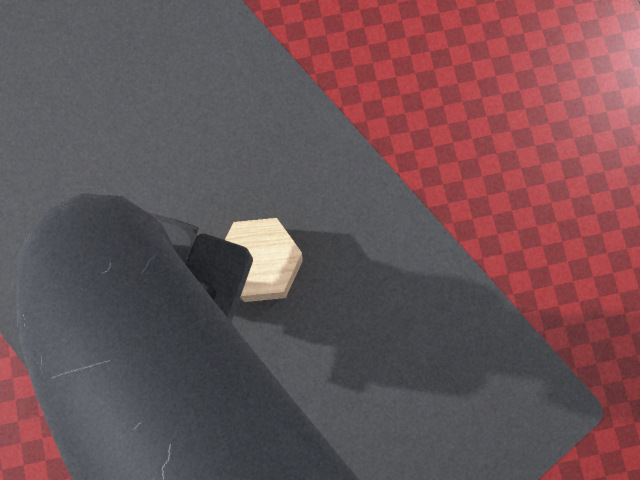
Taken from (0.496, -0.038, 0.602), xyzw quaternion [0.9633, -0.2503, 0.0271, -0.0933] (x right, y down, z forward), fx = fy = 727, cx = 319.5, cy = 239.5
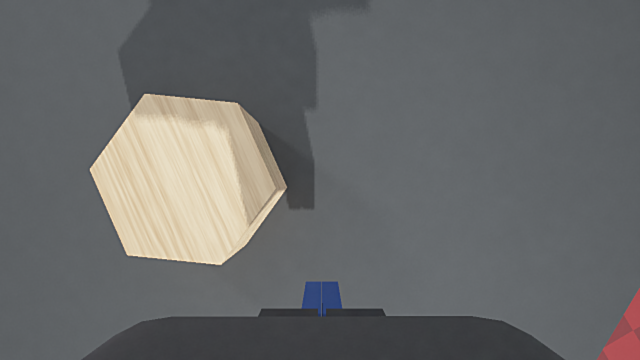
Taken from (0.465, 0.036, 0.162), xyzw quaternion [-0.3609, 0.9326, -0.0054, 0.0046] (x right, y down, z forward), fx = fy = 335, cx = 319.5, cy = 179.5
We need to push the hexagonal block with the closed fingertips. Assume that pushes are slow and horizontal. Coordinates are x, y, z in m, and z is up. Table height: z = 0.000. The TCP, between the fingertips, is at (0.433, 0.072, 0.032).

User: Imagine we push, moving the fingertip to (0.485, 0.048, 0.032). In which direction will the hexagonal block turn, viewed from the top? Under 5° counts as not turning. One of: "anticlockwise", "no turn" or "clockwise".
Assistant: anticlockwise
